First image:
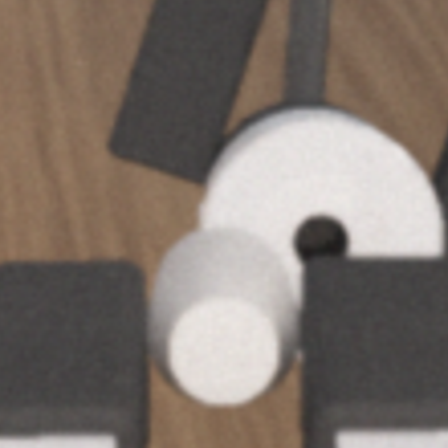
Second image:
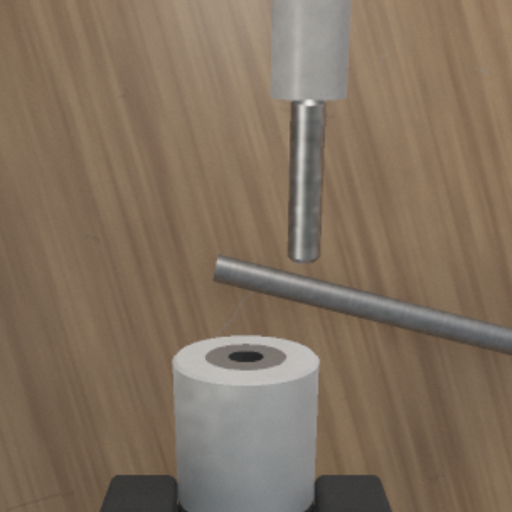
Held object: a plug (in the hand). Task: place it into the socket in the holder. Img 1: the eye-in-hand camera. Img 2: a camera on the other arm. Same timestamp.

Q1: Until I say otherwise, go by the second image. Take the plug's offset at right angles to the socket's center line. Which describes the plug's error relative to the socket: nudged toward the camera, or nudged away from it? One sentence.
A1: It's nudged away from the camera.
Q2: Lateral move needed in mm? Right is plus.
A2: -6.9 mm
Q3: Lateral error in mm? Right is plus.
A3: 6.9 mm
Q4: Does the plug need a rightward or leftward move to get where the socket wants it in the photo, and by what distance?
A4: Leftward, 6.9 mm
